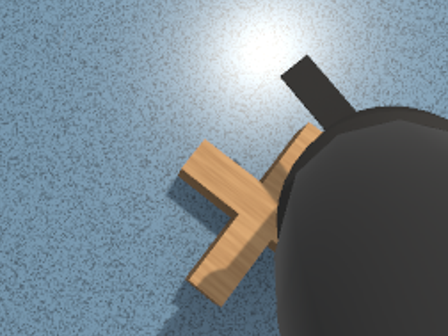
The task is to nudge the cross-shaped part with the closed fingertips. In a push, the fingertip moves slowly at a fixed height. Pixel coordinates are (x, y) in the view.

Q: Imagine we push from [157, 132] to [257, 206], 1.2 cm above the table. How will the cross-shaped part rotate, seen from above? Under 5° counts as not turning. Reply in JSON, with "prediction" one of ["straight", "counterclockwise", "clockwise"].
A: {"prediction": "straight"}
